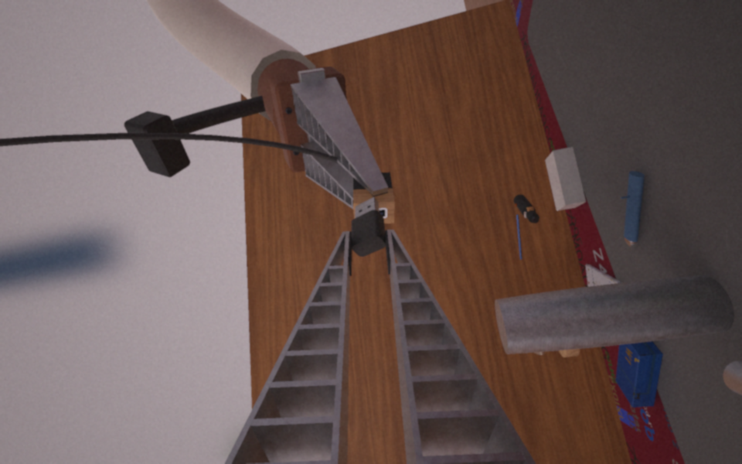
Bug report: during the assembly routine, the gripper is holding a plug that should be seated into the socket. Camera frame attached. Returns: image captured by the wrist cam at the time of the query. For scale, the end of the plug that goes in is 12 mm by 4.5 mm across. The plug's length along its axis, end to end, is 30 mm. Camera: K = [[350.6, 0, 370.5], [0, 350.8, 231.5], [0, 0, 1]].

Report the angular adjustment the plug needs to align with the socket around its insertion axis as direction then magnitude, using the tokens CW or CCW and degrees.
CW 31
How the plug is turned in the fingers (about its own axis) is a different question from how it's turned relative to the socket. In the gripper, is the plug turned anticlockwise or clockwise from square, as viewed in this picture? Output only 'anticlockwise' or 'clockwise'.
anticlockwise
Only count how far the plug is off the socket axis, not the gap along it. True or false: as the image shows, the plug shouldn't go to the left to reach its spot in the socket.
True
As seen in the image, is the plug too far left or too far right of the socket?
Too far left
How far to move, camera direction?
7 mm away from the camera.
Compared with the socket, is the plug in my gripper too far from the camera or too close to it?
It's too close to the camera.
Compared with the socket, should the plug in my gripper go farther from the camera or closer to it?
It should go farther from the camera.
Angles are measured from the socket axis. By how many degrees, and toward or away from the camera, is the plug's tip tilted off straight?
5 degrees, toward the camera.
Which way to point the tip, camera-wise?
Away from the camera.
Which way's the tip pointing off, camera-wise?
Toward the camera.
